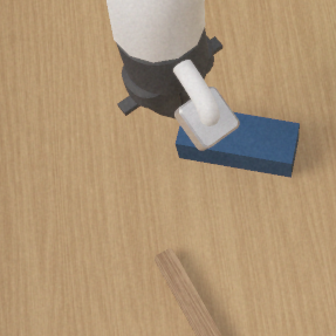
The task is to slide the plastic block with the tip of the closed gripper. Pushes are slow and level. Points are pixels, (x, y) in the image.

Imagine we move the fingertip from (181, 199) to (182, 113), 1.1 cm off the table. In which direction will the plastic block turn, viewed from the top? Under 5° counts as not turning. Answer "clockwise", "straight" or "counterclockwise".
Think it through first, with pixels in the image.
In the image, it goes mostly up.
The center of mass is at (238, 140).
The push's line passes left of the center of mass.
Pushing up, left of the center of mass, turns it clockwise.
Answer: clockwise
